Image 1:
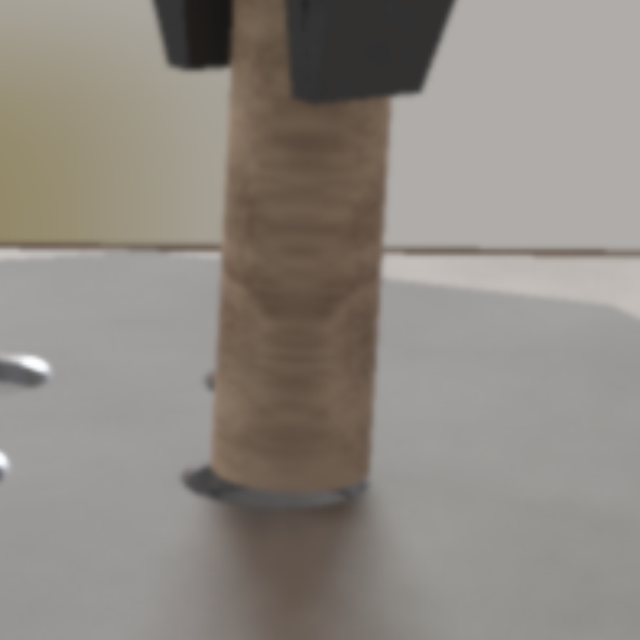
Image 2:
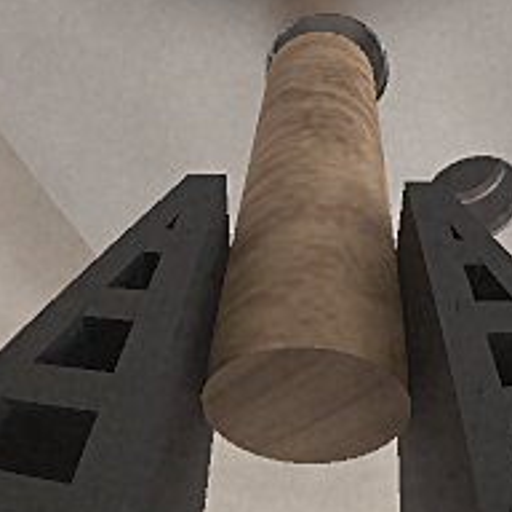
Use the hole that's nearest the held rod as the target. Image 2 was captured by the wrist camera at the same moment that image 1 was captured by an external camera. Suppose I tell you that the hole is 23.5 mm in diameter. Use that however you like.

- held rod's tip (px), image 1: (290, 465)
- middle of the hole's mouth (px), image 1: (276, 478)
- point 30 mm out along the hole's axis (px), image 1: (282, 251)
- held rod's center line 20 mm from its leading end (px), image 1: (298, 315)
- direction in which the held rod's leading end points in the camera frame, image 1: [-0.06, 0.99, 0.09]
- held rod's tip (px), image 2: (320, 81)
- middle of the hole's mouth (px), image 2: (327, 72)
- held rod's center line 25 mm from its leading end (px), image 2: (317, 147)
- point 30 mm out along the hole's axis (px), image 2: (332, 150)
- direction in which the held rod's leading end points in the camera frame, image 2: [0.05, -0.55, 0.84]
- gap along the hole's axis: 0.0017 m
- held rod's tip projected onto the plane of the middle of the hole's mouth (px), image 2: (320, 77)
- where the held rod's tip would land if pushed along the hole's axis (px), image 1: (290, 478)

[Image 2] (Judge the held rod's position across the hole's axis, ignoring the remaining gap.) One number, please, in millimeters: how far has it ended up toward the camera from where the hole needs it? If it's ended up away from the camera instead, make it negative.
-1.1 mm

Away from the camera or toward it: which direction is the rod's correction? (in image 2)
Toward the camera.

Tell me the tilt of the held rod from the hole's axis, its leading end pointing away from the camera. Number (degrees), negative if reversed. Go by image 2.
-0.3

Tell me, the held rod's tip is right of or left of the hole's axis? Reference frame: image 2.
left

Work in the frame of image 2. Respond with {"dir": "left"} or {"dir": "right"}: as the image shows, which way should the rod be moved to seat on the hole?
{"dir": "right"}

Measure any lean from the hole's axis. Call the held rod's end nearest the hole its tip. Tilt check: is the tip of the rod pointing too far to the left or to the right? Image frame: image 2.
right

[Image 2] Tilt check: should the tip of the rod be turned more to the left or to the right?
left

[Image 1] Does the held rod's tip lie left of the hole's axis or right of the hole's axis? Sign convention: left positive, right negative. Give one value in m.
-0.0018

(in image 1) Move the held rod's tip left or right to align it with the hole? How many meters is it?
0.0018 m left
